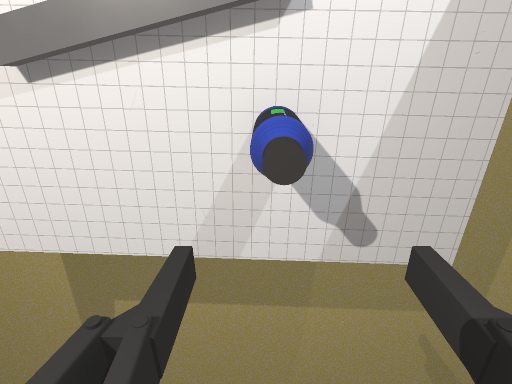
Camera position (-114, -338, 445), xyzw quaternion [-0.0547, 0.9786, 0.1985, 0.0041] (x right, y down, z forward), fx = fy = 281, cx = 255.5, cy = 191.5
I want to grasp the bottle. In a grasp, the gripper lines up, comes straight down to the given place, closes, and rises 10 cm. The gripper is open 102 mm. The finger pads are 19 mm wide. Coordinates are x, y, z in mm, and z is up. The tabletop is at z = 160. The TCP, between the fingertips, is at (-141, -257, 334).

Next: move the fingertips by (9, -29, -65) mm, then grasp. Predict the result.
It's held firmly, and lifts cleanly.
